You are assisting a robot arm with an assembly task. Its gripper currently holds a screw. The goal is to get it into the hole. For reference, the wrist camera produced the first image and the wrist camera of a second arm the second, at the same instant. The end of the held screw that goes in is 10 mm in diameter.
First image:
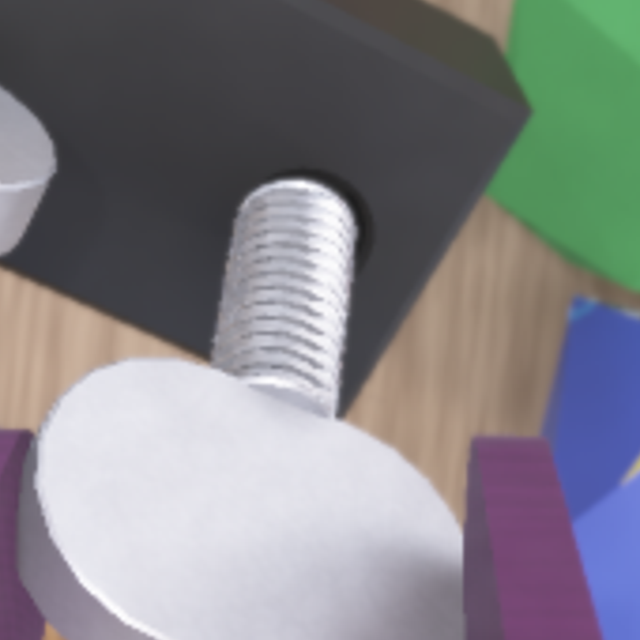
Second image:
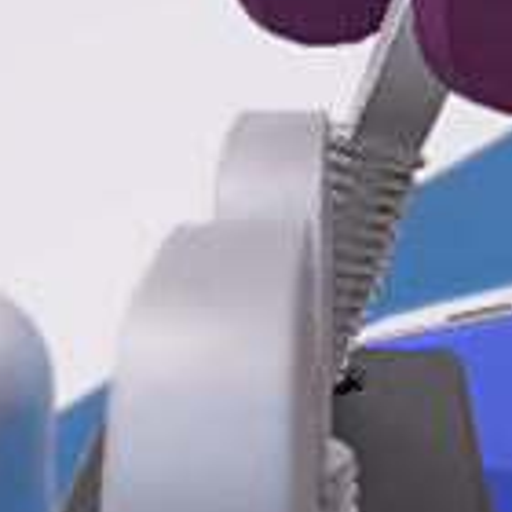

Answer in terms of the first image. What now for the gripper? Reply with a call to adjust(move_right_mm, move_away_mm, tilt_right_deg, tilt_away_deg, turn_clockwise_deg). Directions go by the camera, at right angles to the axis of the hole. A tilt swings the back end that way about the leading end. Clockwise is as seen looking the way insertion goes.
adjust(0.5, 1.9, 9, -19, 0)
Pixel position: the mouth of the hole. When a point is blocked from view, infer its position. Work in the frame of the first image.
(303, 234)
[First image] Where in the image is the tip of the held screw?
(296, 222)
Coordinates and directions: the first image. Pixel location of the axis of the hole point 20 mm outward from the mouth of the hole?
(314, 340)
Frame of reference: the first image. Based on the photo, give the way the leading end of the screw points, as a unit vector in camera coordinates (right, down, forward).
[0.07, -0.75, 0.66]
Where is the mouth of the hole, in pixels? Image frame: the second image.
(306, 379)
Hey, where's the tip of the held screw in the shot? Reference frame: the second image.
(290, 365)
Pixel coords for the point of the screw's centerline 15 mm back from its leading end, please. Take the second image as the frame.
(349, 212)
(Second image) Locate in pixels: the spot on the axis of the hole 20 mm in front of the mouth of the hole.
(303, 164)
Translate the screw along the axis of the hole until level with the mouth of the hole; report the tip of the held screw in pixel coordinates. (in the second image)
(291, 384)
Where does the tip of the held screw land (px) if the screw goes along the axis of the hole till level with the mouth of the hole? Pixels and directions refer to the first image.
(295, 214)
